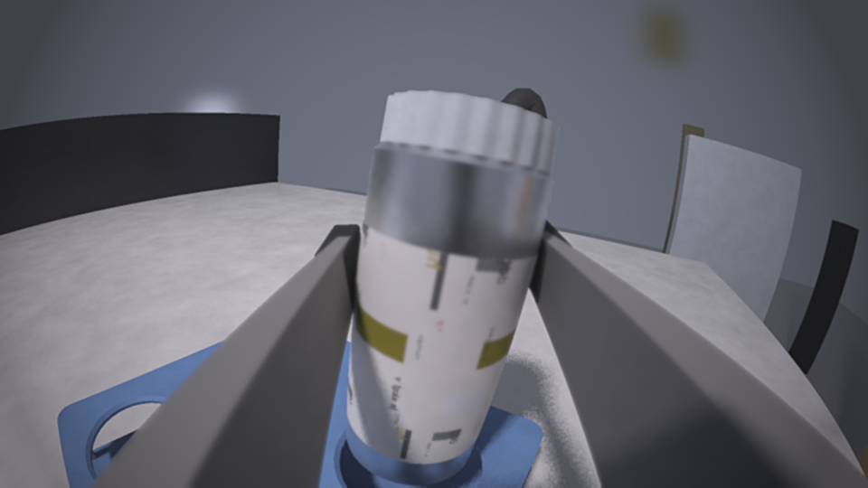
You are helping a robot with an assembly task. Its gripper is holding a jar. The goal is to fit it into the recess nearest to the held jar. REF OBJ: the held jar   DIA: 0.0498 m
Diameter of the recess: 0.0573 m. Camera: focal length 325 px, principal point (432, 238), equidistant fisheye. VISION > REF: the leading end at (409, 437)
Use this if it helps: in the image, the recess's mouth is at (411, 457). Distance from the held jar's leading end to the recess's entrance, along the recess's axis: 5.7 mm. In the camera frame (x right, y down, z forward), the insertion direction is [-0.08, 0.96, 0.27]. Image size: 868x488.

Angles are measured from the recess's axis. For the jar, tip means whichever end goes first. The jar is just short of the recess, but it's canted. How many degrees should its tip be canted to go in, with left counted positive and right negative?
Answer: -5°

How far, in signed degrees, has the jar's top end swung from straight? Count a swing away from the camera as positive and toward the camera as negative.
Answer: +2°

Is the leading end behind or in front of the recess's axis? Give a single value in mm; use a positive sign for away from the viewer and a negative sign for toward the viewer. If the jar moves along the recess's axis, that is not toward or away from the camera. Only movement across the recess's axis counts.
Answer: 5.9

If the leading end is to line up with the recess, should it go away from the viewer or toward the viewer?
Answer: toward

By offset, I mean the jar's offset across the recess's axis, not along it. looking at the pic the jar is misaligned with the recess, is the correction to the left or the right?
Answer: to the right

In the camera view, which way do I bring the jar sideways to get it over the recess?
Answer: To the right
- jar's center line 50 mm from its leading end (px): (430, 336)
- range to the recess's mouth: 13.8 cm
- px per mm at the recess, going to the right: 2.5
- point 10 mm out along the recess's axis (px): (412, 442)
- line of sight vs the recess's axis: 35°
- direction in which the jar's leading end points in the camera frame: [-0.17, 0.96, 0.24]
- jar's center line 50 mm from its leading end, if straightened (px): (416, 337)
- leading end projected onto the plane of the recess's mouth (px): (408, 445)
